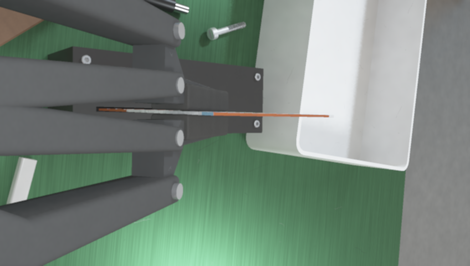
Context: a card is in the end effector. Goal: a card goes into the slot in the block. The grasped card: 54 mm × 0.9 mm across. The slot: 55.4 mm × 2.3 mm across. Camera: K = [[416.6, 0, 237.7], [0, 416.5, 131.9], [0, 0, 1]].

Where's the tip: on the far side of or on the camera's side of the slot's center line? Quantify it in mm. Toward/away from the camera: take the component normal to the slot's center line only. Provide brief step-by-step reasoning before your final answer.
Tip at (154, 110), slot at (151, 110)
Gap along the axis ≈ 5.2 mm
Pushed straight in, it lands at (148, 110)
Its miss has a component of 2.6 px towards the camera
Scale that way ≈ 1.83 px/mm
Offset = 2.6 / 1.83 = 1.4 mm
Answer: Camera's side, 1.4 mm
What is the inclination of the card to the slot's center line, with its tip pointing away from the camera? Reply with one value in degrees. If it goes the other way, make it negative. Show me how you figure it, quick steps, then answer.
If it were straight, the card would be seen about 29° from end-on
It's seen about 28° from end-on
Its rear end leans 29 - 28 = 1° towards the camera, so its tip points away from the camera
Answer: 1
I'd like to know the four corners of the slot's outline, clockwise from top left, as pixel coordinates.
(96, 106), (197, 109), (197, 113), (96, 111)
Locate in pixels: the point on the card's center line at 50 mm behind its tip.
(215, 112)
